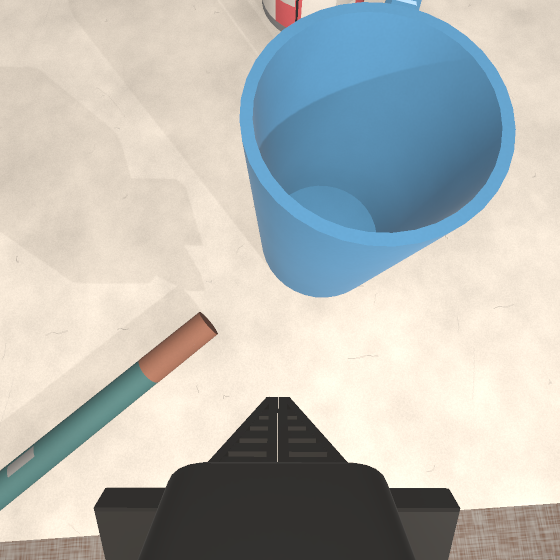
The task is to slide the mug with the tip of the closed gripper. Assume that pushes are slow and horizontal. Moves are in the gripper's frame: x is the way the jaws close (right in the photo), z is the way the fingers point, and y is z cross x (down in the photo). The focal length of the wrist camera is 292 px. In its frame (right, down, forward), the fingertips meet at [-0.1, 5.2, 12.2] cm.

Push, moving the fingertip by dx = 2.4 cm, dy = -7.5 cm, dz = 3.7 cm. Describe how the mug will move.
It slides along with almost no turn.
